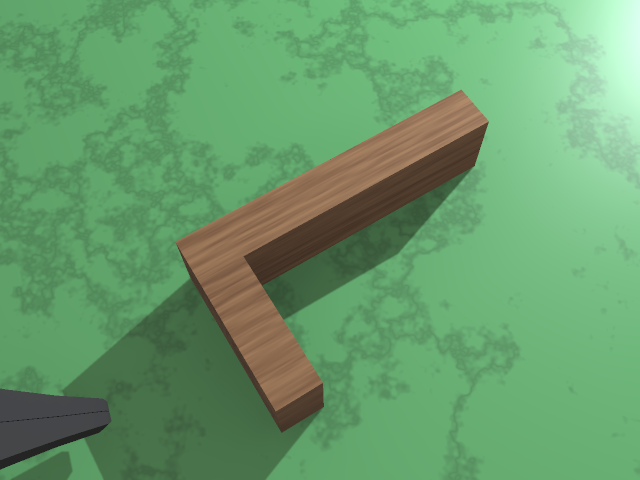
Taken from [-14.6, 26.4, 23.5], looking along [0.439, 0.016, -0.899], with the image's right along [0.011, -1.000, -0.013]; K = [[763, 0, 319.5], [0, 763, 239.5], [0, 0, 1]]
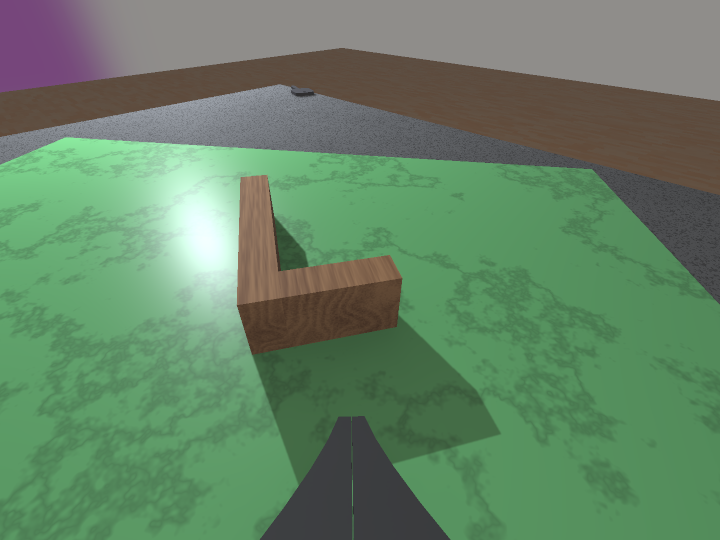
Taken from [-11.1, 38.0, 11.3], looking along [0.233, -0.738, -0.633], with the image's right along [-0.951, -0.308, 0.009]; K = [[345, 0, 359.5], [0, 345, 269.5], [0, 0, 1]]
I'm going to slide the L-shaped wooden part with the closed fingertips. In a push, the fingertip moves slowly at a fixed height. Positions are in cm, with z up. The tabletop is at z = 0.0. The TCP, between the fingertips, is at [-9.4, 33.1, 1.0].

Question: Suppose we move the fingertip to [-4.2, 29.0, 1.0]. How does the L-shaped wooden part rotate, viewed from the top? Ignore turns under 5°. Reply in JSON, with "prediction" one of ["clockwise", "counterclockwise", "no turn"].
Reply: {"prediction": "clockwise"}

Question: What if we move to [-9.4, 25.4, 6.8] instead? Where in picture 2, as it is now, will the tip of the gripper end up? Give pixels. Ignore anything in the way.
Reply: [419, 149]
